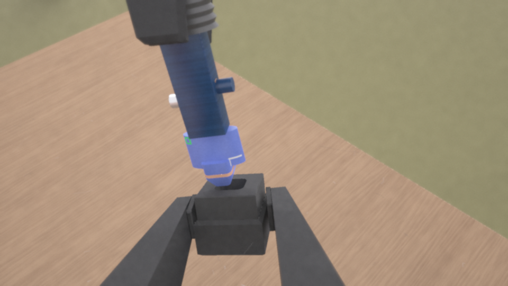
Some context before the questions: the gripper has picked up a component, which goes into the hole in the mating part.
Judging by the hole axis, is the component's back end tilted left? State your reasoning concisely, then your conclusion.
Tip at [223, 181]
50 mm back along its center line: [187, 52]
If it were straight, that would be at [206, 46]
The difference has a component of 18.1 px left
At about 3.04 px/mm, that's 18.1 / 3.04 = 6.0 mm
Its back end leans asin(6.0 / 50) = 7° that way, so its tip points right
Answer: Yes
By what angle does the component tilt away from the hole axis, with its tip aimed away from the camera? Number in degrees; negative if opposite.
13
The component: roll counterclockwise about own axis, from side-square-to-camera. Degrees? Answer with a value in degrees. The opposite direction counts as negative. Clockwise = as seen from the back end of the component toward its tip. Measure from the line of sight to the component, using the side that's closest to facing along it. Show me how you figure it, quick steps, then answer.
Across its tip, its midline runs from [216, 181] to [231, 180]
Square to the camera, that would run from [216, 183] to [231, 179]
So it's rolled about 20° clockwise
Answer: -20
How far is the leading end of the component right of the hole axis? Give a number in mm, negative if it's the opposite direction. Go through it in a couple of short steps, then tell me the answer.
Tip at [223, 181], hole at [230, 184]
Gap along the axis ≈ 2.4 mm
Pushed straight in, it lands at [224, 187]
Its miss has a component of 6.6 px left
Scale that way ≈ 2.59 px/mm
Offset = 6.6 / 2.59 = 2.5 mm
Answer: -2.5
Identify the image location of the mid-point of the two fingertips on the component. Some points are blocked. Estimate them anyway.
[179, 46]
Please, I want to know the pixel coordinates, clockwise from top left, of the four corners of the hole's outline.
[220, 179], [247, 178], [242, 189], [213, 190]
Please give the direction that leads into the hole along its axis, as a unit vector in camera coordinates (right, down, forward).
[0.10, 0.96, 0.25]
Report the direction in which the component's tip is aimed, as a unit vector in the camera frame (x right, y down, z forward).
[0.19, 0.86, 0.47]
